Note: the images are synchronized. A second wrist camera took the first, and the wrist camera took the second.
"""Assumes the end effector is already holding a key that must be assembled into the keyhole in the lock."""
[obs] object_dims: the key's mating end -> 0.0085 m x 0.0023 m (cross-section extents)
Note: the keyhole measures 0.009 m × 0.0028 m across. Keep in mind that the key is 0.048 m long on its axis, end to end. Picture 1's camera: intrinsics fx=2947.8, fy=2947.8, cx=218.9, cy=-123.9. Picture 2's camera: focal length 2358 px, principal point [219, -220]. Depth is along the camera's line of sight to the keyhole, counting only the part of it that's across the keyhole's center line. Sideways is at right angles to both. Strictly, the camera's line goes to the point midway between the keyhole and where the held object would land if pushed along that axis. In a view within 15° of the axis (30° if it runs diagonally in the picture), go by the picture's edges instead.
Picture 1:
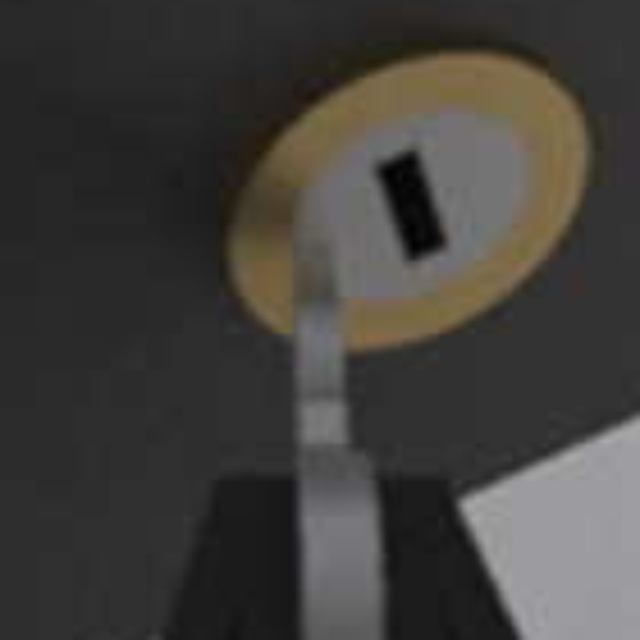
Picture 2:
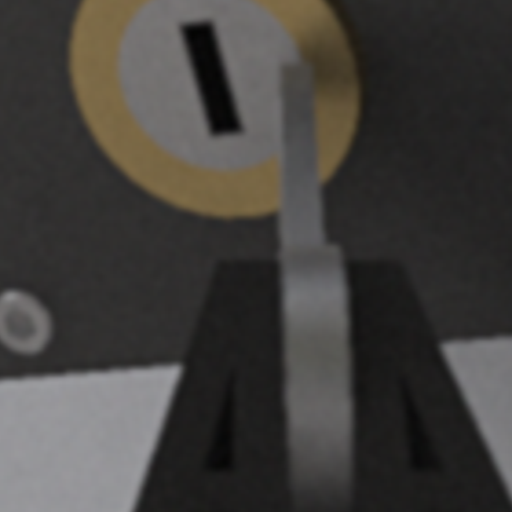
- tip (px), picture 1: [312, 261]
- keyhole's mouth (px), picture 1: [411, 206]
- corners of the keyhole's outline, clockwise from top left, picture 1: [372, 164], [416, 144], [449, 246], [407, 266]
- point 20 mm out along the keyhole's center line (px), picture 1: [552, 452]
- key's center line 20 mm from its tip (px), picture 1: [323, 484]
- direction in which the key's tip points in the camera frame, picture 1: [0.00, -0.45, 0.89]
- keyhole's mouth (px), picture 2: [211, 78]
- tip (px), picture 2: [293, 91]
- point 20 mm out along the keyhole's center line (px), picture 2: [112, 200]
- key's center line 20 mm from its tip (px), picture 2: [302, 270]
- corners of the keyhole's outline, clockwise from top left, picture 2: [178, 23], [213, 18], [245, 132], [210, 137]
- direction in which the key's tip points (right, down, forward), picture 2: [0.00, -0.45, 0.89]
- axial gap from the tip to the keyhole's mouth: 2 mm
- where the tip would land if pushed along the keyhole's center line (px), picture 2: [300, 81]
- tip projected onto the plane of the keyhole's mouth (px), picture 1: [302, 241]
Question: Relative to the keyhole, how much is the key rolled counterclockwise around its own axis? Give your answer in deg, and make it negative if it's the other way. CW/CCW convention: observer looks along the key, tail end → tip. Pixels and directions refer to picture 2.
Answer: -17
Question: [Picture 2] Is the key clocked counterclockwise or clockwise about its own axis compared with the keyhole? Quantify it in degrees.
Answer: clockwise, 17°
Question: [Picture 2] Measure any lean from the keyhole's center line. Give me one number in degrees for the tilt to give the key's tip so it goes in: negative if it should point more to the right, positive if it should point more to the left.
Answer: -18°
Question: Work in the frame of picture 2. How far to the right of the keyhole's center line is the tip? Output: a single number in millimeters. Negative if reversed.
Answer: 7
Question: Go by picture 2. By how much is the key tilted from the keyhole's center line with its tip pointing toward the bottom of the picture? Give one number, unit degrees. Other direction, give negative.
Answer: -10
